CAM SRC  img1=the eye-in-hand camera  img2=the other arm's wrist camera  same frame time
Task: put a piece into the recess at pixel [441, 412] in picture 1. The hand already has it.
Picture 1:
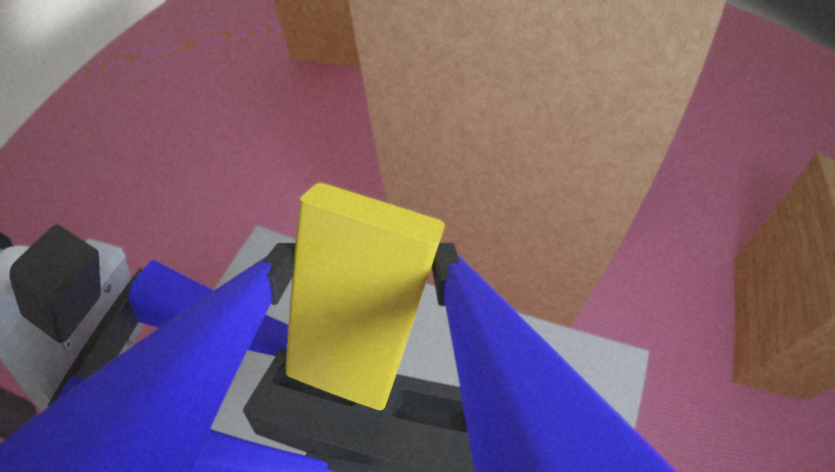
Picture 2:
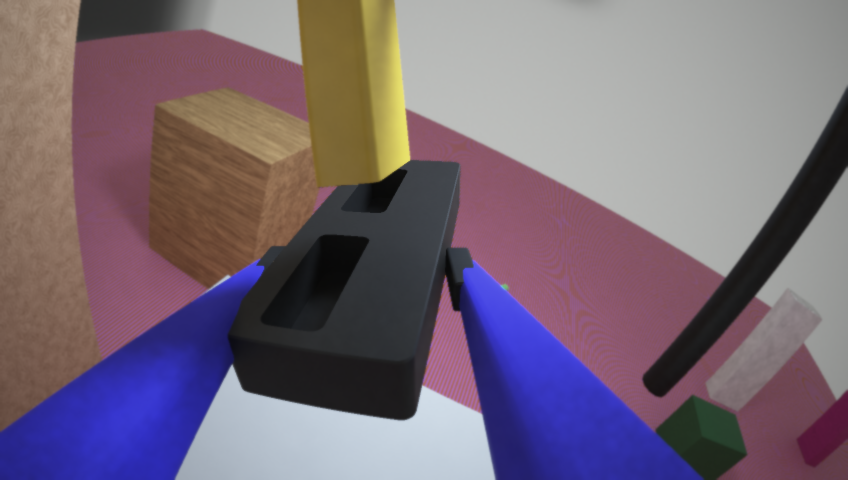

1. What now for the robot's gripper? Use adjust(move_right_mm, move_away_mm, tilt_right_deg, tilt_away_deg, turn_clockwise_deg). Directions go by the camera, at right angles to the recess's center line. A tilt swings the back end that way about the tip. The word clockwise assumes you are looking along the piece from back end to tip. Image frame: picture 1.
adjust(36.4, -3.2, -13, -3, 2)
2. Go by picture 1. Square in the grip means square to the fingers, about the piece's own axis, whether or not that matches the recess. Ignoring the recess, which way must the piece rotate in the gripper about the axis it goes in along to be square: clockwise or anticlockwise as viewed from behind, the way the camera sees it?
anticlockwise
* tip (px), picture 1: x=338, y=380
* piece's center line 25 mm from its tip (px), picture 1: x=348, y=330
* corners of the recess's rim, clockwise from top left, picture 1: x=399, y=388, x=492, y=406, x=487, y=436, x=389, y=416
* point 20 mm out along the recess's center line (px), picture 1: x=445, y=382
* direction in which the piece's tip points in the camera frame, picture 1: [-0.24, 0.84, 0.48]
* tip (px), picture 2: x=370, y=171
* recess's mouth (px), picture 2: x=377, y=187
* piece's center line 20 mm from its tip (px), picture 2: x=360, y=81
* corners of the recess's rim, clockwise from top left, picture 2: x=372, y=168, x=408, y=169, x=384, y=213, x=338, y=210
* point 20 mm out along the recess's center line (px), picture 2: x=374, y=126
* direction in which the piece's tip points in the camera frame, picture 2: [0.09, 0.96, 0.27]
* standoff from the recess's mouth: 18.6 mm
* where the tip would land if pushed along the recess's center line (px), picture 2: x=374, y=244
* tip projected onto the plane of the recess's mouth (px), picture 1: x=344, y=408
